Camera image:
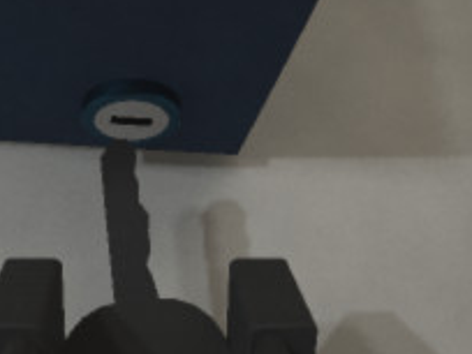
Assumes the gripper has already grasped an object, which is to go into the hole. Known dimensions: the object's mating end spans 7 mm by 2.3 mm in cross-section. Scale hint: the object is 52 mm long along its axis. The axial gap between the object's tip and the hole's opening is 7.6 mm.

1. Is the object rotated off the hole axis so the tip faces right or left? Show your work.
Tip at (120, 141)
30 mm back along its center line: (140, 322)
If it were straight, that would be at (120, 320)
The difference has a component of 19.6 px right
At about 6.82 px/mm, that's 19.6 / 6.82 = 2.9 mm
Its back end leans asin(2.9 / 30) = 6° that way, so its tip points left
Answer: left
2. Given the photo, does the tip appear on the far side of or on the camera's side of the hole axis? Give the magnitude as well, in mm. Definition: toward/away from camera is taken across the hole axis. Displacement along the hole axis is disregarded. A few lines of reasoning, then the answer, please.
Tip at (120, 141), hole at (131, 121)
Gap along the axis ≈ 7.6 mm
Pushed straight in, it lands at (120, 102)
Its miss has a component of 18.4 px towards the camera
Scale that way ≈ 3.09 px/mm
Offset = 18.4 / 3.09 = 6.0 mm
Answer: 6.0 mm to the camera's side
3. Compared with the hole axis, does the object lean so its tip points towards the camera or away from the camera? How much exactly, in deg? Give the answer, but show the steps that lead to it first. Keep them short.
Tip at (120, 141)
30 mm back along its center line: (140, 322)
If it were straight, that would be at (120, 320)
The difference has a component of 3.5 px away from the camera
At about 1.86 px/mm, that's 3.5 / 1.86 = 1.9 mm
Its back end leans asin(1.9 / 30) = 4° that way, so its tip points towards the camera
Answer: 4 degrees towards
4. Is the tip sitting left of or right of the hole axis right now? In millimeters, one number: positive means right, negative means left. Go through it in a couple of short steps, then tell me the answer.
Tip at (120, 141), hole at (131, 121)
Gap along the axis ≈ 7.6 mm
Pushed straight in, it lands at (120, 102)
Its miss has a component of 11.2 px left
Scale that way ≈ 5.84 px/mm
Offset = 11.2 / 5.84 = 1.9 mm
Answer: -1.9
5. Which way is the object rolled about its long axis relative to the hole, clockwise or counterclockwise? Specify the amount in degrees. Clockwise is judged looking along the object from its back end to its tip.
9 degrees counterclockwise
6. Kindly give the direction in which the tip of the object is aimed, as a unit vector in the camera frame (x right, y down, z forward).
[-0.11, -0.88, 0.45]
